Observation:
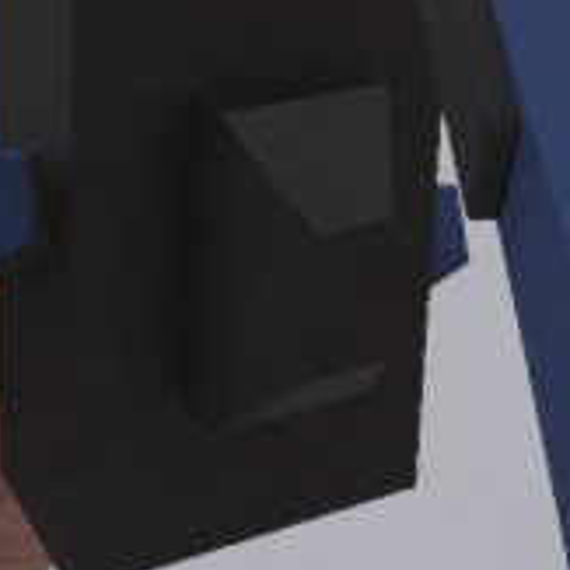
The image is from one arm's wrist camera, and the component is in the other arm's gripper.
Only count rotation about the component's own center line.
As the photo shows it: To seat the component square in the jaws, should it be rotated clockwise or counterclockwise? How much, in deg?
Clockwise, 14°
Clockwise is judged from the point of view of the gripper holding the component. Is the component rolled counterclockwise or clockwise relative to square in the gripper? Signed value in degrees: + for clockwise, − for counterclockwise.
14
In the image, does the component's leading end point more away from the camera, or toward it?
Toward
